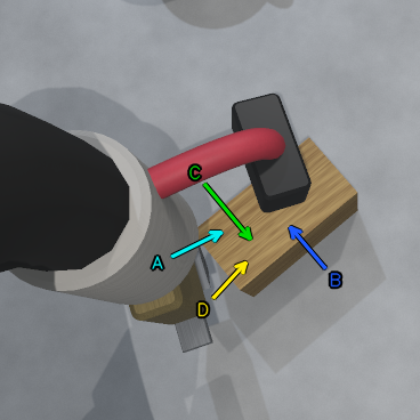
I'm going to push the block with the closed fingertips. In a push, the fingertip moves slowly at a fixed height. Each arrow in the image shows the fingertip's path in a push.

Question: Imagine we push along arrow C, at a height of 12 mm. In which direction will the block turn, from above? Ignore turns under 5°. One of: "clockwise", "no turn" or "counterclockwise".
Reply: counterclockwise
